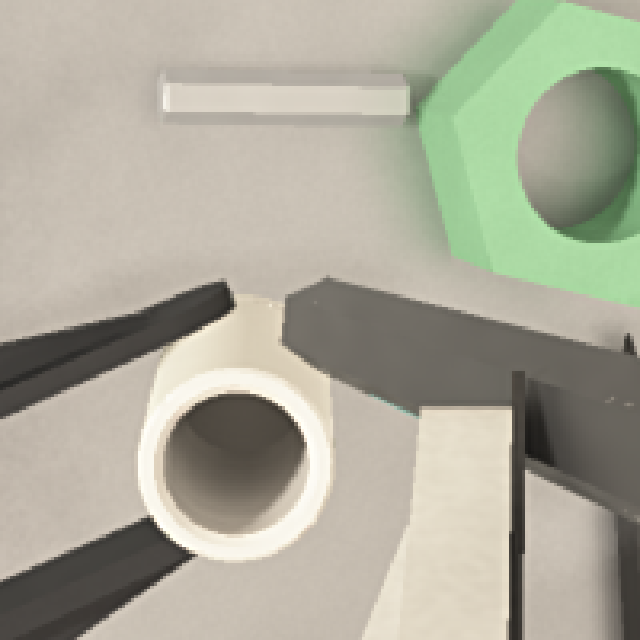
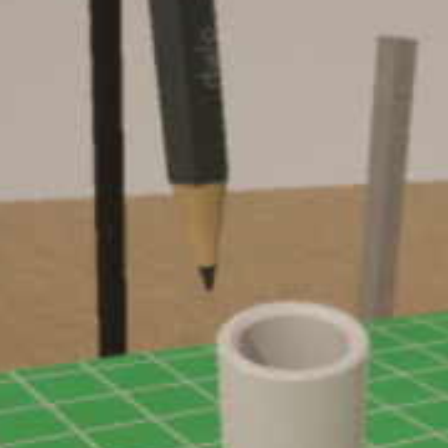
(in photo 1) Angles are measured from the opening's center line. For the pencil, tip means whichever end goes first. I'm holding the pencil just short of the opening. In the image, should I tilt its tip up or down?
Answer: Up
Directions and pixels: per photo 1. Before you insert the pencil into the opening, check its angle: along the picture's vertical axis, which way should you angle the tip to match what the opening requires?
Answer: Up
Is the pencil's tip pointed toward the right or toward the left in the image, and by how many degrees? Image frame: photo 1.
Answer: Toward the left, 8°
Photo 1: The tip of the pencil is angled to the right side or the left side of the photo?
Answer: It is angled to the left side.
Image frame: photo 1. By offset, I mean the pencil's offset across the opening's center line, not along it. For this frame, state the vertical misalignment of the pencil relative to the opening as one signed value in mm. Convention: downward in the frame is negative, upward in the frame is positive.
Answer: +13.1 mm
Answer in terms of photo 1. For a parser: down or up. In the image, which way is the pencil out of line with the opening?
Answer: up
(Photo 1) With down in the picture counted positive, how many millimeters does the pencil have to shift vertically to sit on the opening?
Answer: 13.1 mm
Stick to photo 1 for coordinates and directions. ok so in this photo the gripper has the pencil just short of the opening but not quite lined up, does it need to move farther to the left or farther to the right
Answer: farther to the left
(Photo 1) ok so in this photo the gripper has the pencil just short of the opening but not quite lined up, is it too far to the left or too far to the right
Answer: too far to the right
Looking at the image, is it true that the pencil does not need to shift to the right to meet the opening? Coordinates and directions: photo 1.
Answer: Yes
